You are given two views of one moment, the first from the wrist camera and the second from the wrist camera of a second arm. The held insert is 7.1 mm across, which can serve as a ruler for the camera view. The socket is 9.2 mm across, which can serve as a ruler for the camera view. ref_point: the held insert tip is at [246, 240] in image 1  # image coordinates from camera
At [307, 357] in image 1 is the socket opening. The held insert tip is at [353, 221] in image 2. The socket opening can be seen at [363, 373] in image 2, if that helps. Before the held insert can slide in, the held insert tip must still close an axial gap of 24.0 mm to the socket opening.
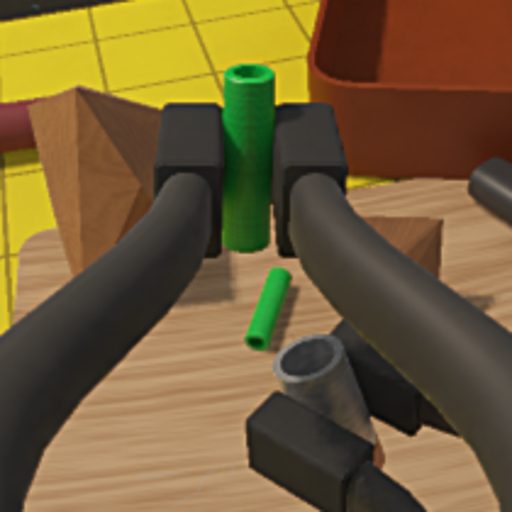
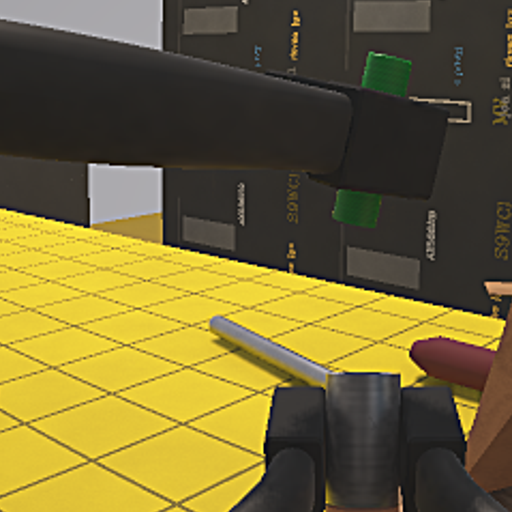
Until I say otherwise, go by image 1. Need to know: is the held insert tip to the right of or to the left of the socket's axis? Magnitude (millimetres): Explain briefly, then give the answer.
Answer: Tip at [246, 240], socket at [307, 357]
Gap along the axis ≈ 24.0 mm
Pushed straight in, it lands at [296, 362]
Its miss has a component of 11.7 px left
Scale that way ≈ 6.37 px/mm
Offset = 11.7 / 6.37 = 1.8 mm
Answer: 1.8 mm left
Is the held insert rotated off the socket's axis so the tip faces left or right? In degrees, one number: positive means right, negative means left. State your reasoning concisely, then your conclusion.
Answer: Tip at [246, 240]
20 mm back along its center line: [248, 117]
If it were straight, that would be at [198, 123]
The difference has a component of 48.9 px right
At about 7.24 px/mm, that's 48.9 / 7.24 = 6.8 mm
Its back end leans asin(6.8 / 20) = 20° that way, so its tip points left
Answer: -20
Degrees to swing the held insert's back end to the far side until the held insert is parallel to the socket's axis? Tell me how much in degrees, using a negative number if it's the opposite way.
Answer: 5
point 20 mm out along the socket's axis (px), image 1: [266, 257]
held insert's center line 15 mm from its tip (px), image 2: [374, 130]
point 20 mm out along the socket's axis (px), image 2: [363, 246]
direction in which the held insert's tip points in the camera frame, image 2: [-0.21, 0.96, 0.19]
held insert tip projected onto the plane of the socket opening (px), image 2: [353, 373]
